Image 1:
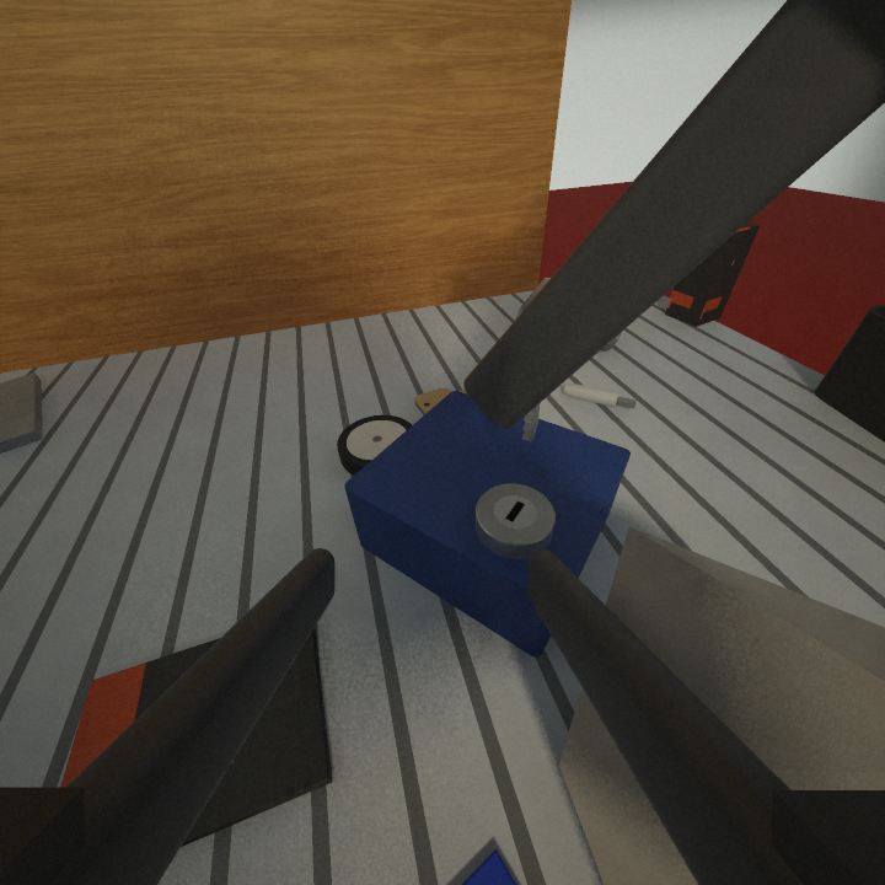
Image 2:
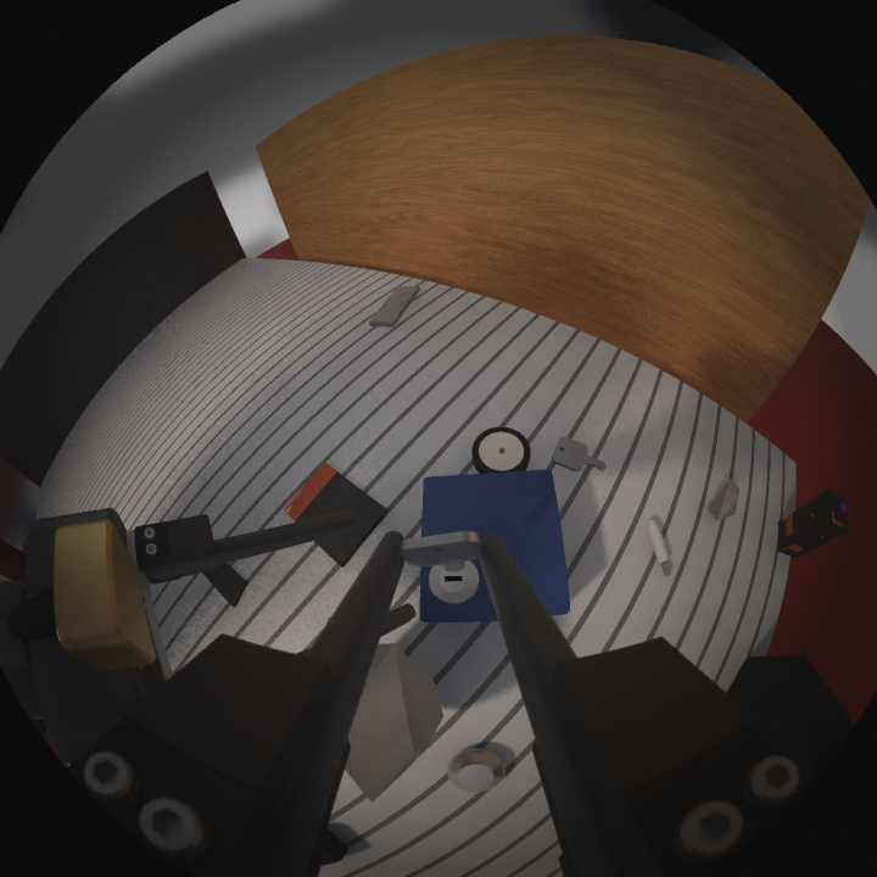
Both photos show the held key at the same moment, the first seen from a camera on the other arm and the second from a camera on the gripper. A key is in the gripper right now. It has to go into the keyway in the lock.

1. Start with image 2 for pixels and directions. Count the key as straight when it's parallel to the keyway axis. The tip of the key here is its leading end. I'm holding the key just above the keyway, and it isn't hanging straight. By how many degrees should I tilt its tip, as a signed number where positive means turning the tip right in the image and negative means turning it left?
-3°

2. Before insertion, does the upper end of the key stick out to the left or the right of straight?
left

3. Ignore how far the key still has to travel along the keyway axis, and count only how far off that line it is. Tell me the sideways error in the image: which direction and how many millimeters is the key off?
Right, 3.8 mm

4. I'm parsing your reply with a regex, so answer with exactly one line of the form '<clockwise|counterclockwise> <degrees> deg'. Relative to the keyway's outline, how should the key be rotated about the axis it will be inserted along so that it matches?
clockwise 6 deg

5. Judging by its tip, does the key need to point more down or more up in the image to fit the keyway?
up

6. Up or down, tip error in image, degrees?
Down 2°

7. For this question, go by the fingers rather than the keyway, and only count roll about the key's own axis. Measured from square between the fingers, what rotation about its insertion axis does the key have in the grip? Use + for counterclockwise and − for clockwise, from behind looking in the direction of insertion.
6°

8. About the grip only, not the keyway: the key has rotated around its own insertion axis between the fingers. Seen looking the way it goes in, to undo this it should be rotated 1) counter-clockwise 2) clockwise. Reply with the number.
2

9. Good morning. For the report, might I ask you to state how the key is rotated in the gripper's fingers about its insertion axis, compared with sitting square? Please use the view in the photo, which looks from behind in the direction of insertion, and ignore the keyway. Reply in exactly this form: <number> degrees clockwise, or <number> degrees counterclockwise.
6 degrees counterclockwise
